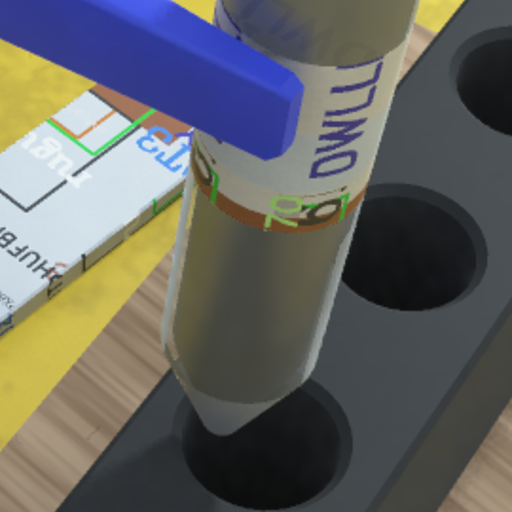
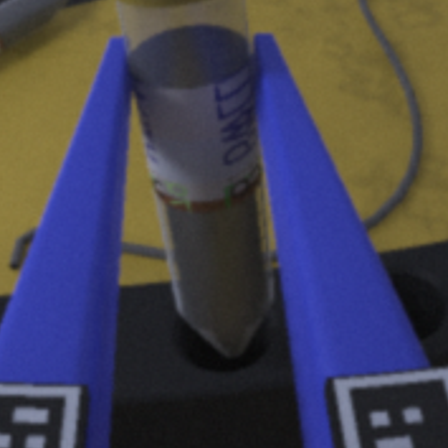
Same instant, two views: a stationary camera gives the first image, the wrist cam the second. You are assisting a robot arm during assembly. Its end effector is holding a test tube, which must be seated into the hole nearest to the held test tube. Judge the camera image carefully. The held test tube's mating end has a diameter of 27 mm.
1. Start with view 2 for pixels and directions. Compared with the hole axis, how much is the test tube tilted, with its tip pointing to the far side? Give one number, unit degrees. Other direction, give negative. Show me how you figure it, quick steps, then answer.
If it were straight, the test tube would be seen about 36° from end-on
It's seen about 38° from end-on
Its rear end leans 38 - 36 = 2° to the far side, so its tip points to the near side
Final answer: -2
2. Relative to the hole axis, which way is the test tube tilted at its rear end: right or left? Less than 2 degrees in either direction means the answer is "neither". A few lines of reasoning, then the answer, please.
Tip at (232, 348)
50 mm back along its center line: (215, 227)
If it were straight, that would be at (218, 232)
The difference has a component of 3.2 px left
At about 3.94 px/mm, that's 3.2 / 3.94 = 0.8 mm
Its rear end leans asin(0.8 / 50) = 1° that way, so its tip points right
Final answer: neither
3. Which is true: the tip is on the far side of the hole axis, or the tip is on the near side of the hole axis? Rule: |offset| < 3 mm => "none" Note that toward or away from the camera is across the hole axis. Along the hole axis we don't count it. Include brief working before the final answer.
View 2: tip at (232, 348), hole at (225, 330)
View 1: tip at (221, 419), hole at (262, 436)
Let g be the gap along the axis, d the offset away from view 2's camera, and s the offset to the right in view 2
s ≈ 1.6 mm
In view 2 it looks -5.6 mm out along the axis: 0.61 g + 0.79 d = -5.6
In view 1 it looks 1.7 mm out along the axis: 0.58 g - 0.3 d - 0.76 s = 1.7
Solving: g = 1.0 mm, d = -7.8 mm
Final answer: near side
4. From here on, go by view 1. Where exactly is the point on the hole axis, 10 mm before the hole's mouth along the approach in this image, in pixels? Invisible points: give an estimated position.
(268, 404)
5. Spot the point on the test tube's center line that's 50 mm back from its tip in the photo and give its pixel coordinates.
(262, 239)
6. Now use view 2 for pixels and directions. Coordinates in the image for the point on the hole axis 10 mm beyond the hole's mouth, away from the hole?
(222, 310)
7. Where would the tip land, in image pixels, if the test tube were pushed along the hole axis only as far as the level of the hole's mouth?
(233, 350)
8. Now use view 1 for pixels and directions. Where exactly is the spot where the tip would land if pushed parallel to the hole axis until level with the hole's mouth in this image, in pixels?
(220, 422)
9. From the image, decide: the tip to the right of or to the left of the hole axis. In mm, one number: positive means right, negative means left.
-7.8
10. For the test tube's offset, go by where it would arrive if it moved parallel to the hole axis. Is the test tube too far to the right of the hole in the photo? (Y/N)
N
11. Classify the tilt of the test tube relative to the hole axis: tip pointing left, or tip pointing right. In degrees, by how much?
left, 2 degrees
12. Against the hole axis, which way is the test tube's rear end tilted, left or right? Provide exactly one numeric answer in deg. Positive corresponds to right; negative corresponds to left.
+2
